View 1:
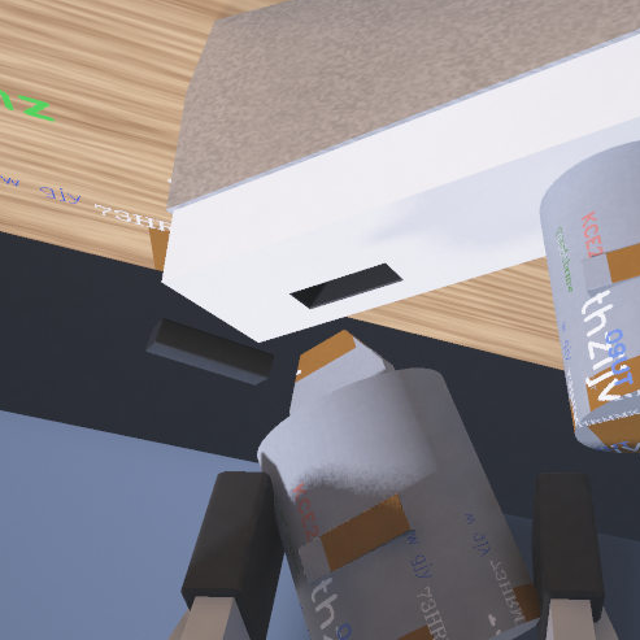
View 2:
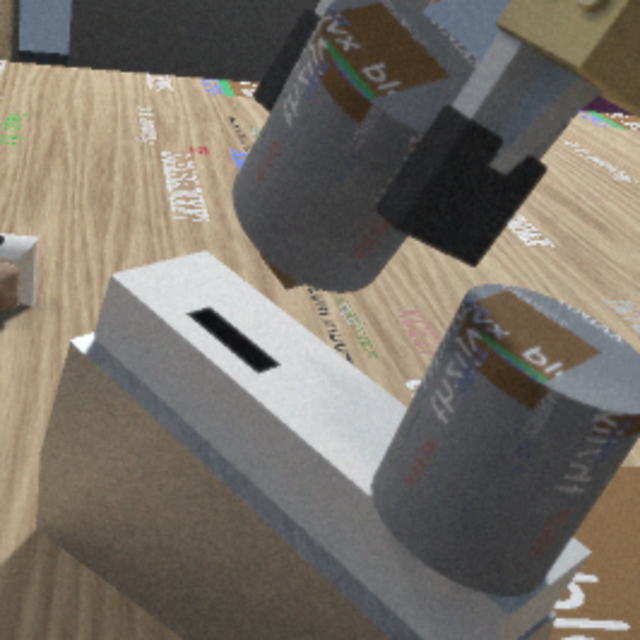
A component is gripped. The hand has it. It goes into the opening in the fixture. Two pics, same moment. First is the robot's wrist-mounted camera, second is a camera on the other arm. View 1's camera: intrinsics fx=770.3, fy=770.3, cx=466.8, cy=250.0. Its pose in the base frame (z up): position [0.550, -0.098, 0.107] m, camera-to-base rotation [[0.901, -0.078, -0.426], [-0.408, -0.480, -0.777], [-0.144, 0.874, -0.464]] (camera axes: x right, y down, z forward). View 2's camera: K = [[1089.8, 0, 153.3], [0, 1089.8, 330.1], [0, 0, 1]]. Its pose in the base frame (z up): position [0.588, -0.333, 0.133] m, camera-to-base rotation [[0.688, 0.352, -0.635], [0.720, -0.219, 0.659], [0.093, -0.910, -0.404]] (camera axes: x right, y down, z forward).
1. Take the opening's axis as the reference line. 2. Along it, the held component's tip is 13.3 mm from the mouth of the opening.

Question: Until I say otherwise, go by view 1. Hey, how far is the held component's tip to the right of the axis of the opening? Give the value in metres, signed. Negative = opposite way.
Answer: -0.003
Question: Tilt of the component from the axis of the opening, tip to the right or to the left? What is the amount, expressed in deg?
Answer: 19° left
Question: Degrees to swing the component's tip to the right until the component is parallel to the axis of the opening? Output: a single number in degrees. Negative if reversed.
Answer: 19
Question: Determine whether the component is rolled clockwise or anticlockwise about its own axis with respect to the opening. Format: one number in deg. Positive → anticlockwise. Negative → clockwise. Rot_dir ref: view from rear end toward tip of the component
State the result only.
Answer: -2
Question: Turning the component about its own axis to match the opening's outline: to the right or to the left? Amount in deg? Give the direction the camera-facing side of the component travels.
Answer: 2° left
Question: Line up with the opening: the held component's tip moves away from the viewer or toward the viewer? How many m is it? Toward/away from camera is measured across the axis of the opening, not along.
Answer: 0.005 m away
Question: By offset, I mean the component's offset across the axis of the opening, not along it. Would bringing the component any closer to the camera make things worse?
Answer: Yes
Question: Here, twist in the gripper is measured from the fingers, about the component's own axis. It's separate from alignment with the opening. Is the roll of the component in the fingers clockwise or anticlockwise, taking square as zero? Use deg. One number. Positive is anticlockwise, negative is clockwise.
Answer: 21
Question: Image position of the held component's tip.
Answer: (325, 344)
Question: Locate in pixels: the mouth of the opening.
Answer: (346, 287)
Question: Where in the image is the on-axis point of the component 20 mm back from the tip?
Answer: (367, 461)
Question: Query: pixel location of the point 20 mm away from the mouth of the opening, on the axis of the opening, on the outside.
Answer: (345, 396)
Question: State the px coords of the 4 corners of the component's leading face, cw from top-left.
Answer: (300, 355), (344, 329), (350, 333), (306, 358)
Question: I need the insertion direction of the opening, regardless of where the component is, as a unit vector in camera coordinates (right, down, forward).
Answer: [-0.08, -0.83, 0.55]
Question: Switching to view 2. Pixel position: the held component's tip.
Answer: (276, 271)
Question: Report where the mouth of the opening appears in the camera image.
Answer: (233, 339)
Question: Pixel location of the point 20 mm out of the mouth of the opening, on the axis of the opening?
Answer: (268, 244)
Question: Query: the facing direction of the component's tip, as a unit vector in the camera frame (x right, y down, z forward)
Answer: [-0.30, 0.56, 0.77]
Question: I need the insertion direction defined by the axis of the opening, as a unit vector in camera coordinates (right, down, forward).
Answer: [-0.26, 0.80, 0.55]
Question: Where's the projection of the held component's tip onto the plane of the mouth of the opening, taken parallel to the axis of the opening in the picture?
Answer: (253, 331)
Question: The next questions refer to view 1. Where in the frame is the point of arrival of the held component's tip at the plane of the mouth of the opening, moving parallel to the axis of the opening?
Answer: (327, 272)
